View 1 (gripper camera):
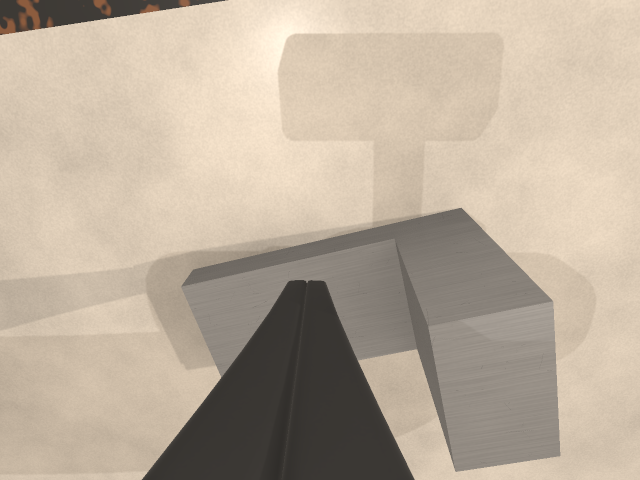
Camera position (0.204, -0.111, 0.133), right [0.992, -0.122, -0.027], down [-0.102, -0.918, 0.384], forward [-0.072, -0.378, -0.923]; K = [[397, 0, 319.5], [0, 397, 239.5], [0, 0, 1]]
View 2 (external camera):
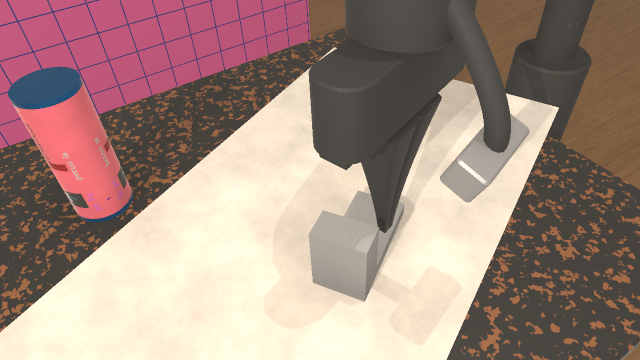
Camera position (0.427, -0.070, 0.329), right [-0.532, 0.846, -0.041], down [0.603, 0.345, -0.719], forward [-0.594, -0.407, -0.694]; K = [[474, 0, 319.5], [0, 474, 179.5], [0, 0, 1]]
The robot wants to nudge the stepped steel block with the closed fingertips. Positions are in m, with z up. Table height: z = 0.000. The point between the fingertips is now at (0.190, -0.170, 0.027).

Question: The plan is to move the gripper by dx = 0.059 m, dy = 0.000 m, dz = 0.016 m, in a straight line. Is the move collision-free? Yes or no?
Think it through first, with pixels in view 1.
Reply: Path of the gripper's tip: (307, 288) to (531, 297)
Height above the table: 0.027 m to 0.043 m
After 0.019 m, a finger hits the stepped steel block at (433, 345).
Answer: No

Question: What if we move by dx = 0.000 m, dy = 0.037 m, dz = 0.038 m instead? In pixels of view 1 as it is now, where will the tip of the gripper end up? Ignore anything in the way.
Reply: (268, 216)

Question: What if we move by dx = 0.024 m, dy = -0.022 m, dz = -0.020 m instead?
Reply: (381, 308)

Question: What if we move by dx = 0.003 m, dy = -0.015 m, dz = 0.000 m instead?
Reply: (322, 328)

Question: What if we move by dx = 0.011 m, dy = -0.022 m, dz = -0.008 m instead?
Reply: (350, 331)
